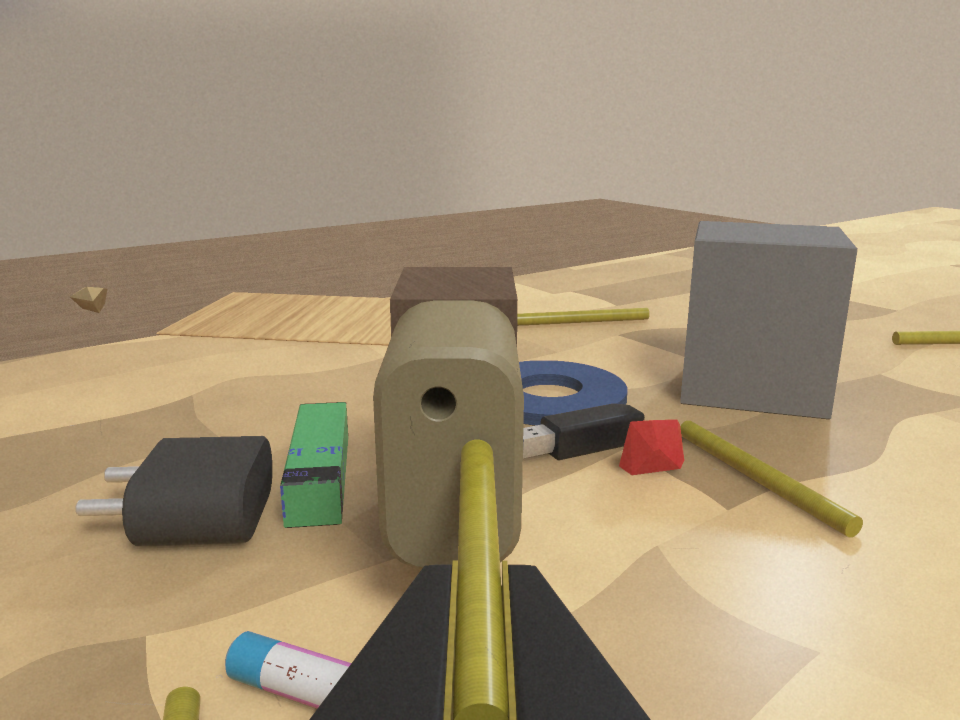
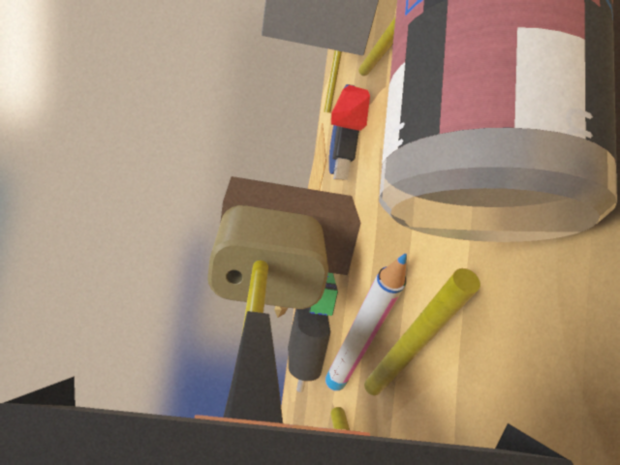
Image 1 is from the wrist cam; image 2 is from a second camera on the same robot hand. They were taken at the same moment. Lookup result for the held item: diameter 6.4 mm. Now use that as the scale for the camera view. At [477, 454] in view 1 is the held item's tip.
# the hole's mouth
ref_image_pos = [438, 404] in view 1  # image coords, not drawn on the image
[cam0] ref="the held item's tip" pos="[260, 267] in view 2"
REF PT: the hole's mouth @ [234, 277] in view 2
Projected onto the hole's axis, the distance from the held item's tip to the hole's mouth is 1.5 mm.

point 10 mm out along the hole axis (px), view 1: [435, 424]
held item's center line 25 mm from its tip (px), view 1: [478, 517]
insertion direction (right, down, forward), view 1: [0.00, -0.32, 0.95]
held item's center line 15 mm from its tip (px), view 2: [258, 286]
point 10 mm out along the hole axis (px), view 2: [231, 290]
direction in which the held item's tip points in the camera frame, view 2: [-0.03, -0.43, 0.90]
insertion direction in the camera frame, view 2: [-0.04, -0.44, 0.90]
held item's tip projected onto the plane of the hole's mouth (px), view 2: [260, 265]
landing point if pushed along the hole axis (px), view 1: [477, 450]
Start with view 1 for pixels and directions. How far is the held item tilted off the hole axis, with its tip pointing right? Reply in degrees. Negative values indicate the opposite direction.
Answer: -0.5
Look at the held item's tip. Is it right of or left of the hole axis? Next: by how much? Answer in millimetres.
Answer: 8 mm right
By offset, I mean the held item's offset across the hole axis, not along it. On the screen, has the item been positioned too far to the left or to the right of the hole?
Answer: It has been positioned too far to the right.
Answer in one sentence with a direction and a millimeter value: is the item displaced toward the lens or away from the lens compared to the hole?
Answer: It is displaced 10 mm away from the lens.
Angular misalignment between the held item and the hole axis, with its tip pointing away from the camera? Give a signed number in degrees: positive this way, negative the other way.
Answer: 0.9
